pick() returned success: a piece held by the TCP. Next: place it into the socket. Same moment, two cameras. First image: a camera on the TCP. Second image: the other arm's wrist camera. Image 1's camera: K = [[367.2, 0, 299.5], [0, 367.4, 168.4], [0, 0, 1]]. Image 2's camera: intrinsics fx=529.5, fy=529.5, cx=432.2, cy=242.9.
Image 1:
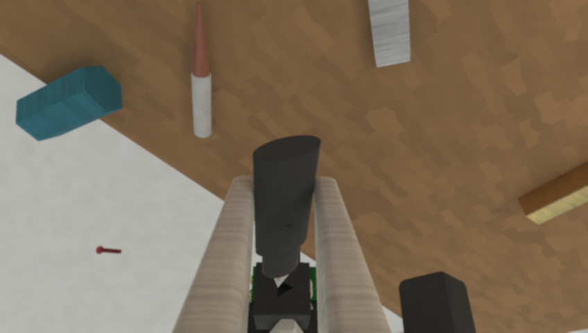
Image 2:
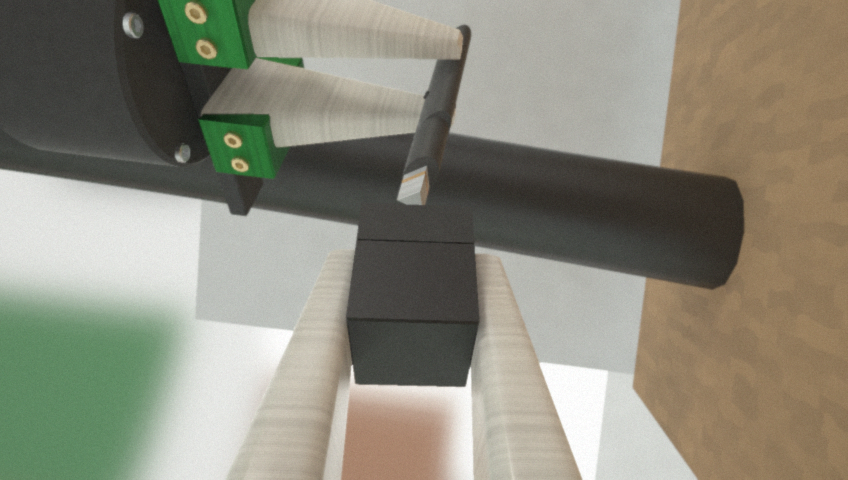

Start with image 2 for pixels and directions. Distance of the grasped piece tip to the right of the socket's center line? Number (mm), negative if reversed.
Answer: -1
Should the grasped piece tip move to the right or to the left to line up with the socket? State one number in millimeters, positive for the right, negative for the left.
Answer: +1
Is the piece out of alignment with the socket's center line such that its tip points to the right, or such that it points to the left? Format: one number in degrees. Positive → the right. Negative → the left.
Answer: -9
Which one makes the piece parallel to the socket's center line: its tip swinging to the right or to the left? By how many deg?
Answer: right, 9°
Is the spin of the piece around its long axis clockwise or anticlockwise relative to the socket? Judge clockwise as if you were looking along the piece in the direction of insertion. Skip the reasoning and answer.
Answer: anticlockwise
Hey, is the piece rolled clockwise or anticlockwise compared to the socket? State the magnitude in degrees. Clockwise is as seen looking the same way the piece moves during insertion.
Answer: anticlockwise, 23°
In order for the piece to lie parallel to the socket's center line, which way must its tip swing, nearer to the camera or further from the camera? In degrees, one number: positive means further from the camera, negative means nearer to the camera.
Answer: -2
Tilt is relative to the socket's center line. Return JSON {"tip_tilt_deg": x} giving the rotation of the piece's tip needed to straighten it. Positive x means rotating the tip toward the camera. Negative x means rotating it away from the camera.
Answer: {"tip_tilt_deg": 2}
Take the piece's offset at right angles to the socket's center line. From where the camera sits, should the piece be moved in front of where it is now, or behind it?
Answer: in front
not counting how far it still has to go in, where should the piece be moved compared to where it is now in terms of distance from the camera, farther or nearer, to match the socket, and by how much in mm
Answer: nearer, 1 mm
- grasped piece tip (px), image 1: [279, 278]
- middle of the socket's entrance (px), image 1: [282, 287]
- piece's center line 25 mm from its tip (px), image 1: [282, 236]
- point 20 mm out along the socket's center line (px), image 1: [282, 267]
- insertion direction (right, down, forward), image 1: [-0.04, 0.57, 0.82]
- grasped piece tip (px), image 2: [413, 201]
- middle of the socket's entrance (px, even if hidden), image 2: [415, 242]
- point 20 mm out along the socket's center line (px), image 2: [418, 171]
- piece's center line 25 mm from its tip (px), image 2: [433, 125]
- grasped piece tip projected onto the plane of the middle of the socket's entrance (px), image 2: [411, 245]
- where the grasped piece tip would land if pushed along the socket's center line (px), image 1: [279, 289]
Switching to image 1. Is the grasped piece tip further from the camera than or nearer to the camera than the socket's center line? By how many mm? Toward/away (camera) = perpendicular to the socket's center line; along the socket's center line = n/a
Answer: nearer, 1 mm
